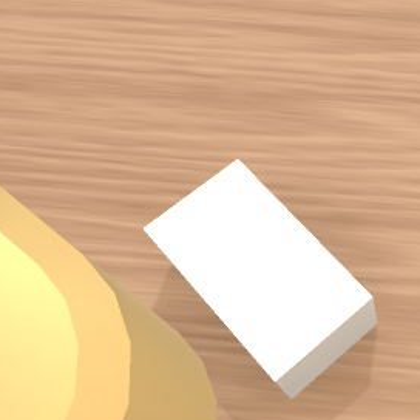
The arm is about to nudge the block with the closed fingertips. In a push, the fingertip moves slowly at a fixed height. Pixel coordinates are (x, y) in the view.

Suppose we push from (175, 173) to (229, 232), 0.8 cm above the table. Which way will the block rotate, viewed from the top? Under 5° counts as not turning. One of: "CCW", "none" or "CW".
none
